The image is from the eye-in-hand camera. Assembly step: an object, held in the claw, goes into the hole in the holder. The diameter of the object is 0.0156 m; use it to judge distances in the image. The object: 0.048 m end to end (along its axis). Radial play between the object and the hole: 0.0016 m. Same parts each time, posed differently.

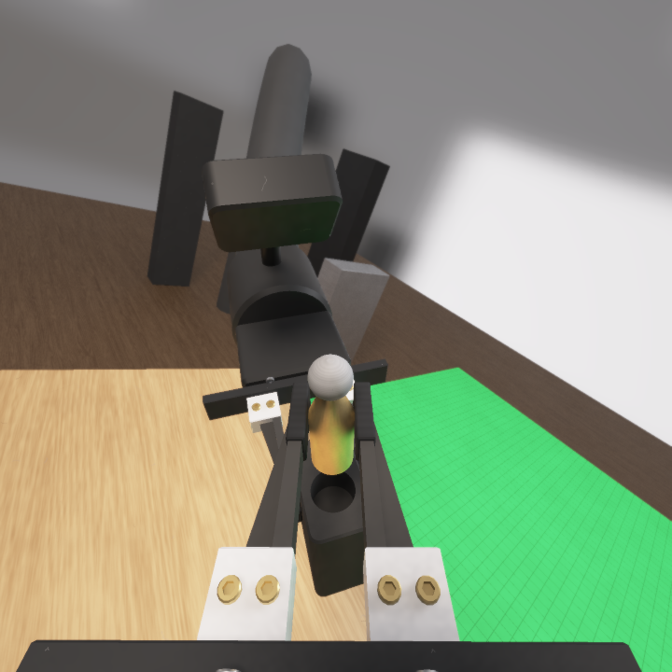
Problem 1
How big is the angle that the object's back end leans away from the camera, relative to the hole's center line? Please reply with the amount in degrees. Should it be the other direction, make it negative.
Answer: 0

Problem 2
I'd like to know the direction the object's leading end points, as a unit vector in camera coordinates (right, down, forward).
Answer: [0.01, 0.80, 0.60]

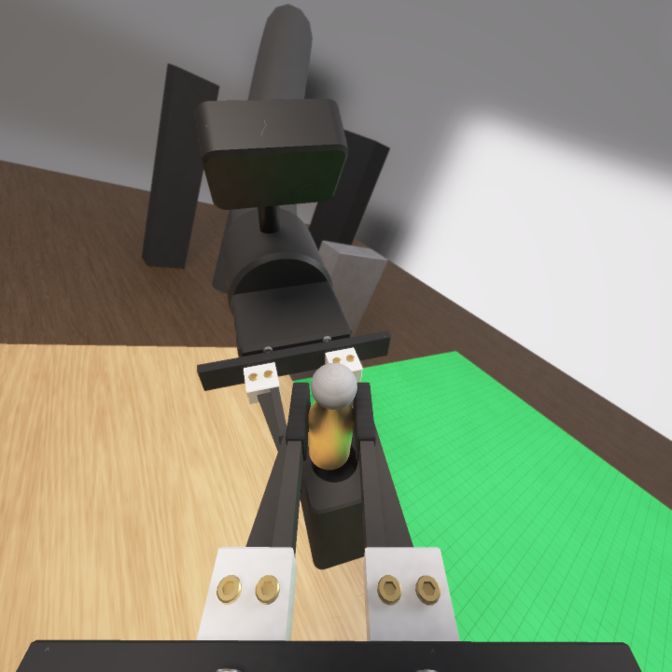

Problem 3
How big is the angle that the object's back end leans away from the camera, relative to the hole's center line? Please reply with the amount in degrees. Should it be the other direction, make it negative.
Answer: -5

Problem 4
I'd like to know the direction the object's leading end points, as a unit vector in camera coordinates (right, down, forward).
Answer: [-0.04, 0.71, 0.70]

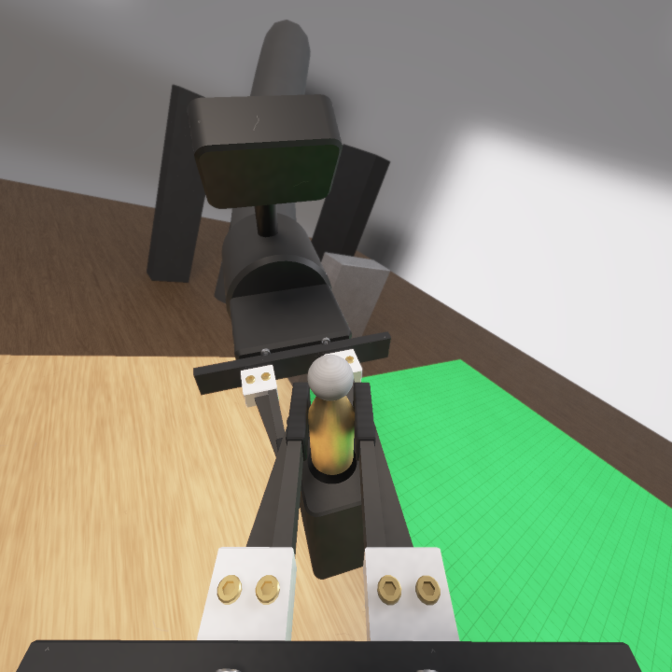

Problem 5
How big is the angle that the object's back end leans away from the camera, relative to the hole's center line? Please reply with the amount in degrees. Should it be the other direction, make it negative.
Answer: 0

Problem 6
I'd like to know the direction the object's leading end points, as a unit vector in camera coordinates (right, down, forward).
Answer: [0.01, 0.80, 0.60]

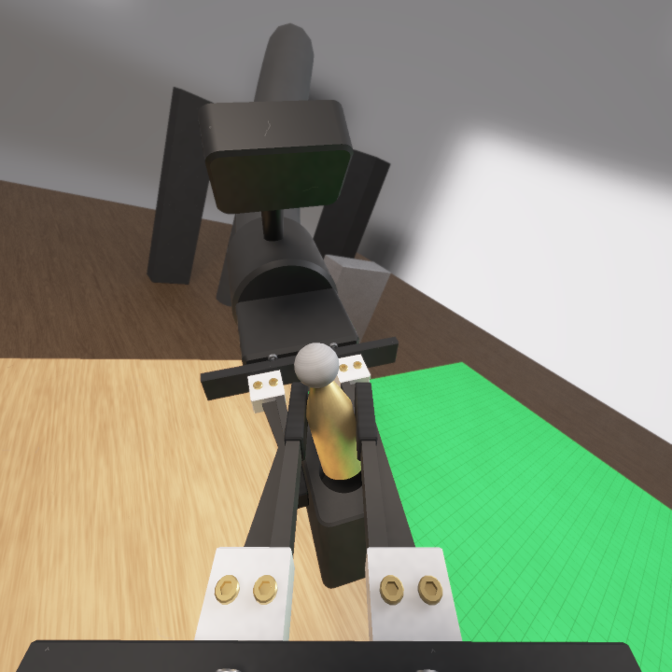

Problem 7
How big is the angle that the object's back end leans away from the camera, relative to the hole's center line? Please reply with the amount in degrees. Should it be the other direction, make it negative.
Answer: 12

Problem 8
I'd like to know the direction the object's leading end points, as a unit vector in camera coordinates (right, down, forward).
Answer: [0.22, 0.89, 0.40]

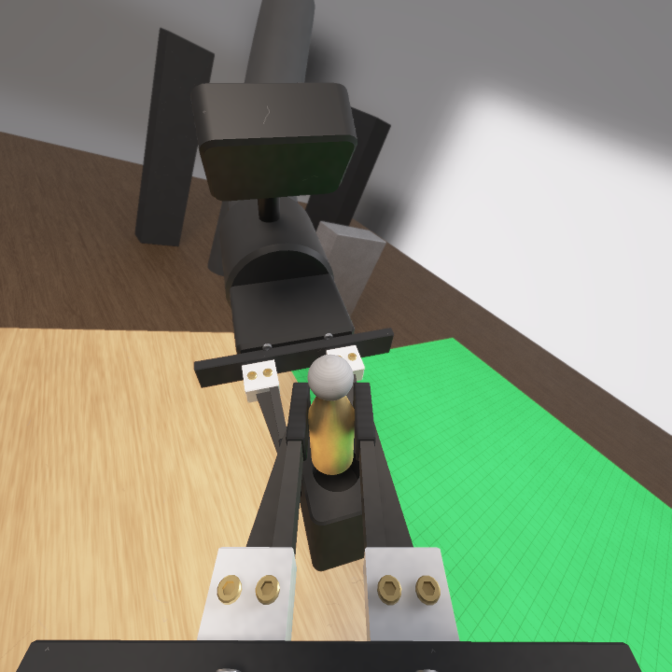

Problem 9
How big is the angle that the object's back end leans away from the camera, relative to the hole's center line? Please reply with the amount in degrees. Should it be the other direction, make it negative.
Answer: 5

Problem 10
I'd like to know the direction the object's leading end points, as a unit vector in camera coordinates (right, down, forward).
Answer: [0.01, 0.80, 0.60]

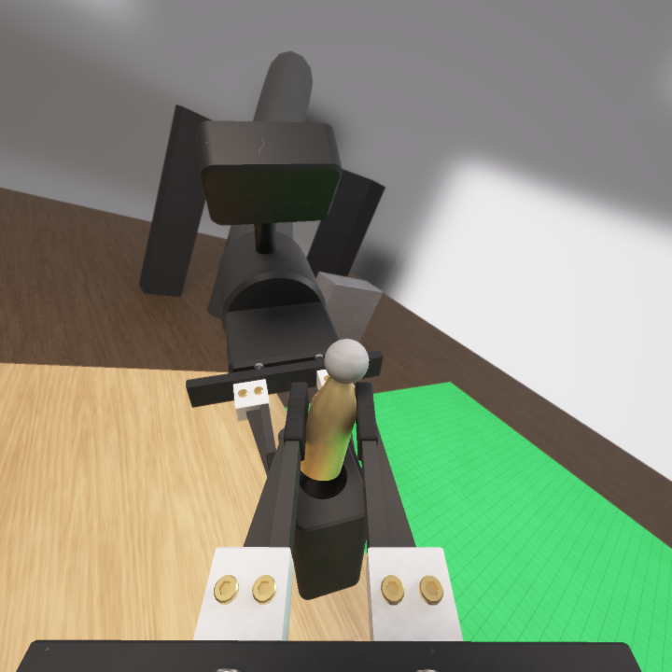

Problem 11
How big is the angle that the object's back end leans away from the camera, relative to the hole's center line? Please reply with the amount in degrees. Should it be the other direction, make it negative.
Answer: 14

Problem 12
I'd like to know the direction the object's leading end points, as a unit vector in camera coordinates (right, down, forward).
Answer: [-0.22, 0.92, 0.33]

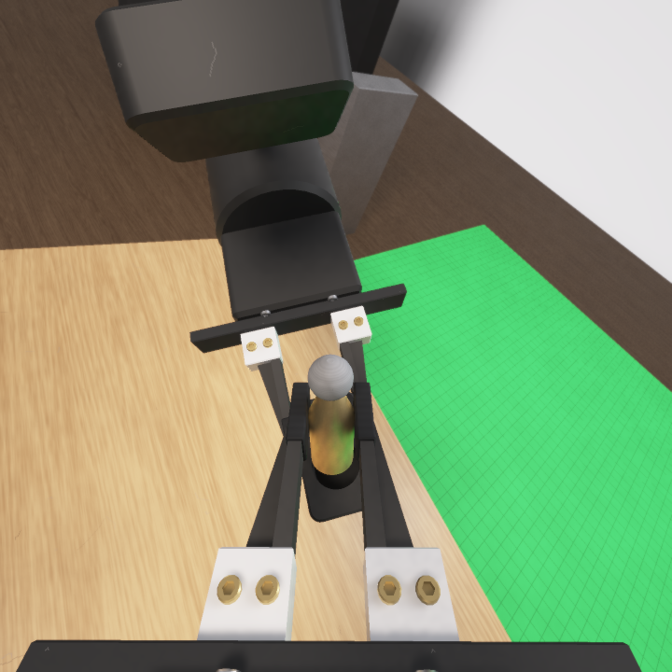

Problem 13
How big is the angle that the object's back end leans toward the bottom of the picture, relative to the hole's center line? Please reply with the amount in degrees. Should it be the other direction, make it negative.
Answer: -26

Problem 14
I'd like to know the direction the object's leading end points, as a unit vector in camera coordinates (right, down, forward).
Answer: [0.01, 0.80, 0.60]

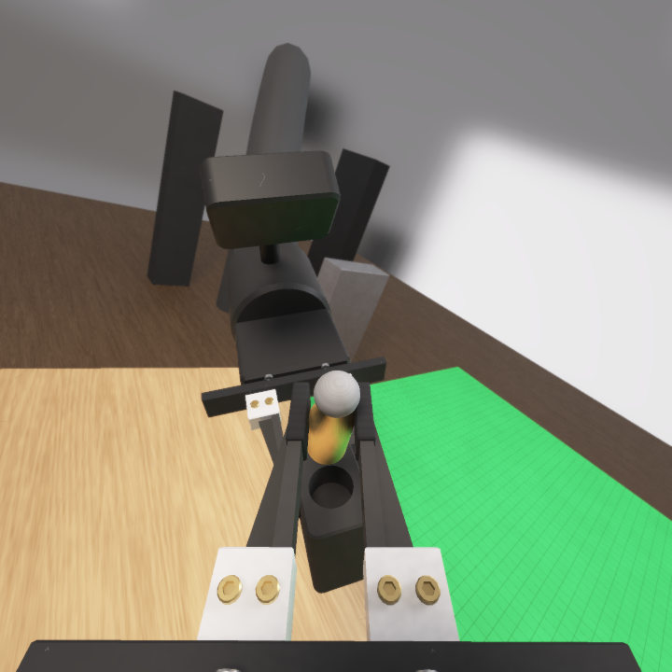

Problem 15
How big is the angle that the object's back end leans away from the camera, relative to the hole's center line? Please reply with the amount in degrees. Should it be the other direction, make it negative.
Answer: -14

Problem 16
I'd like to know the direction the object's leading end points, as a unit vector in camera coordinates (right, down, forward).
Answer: [-0.09, 0.63, 0.77]
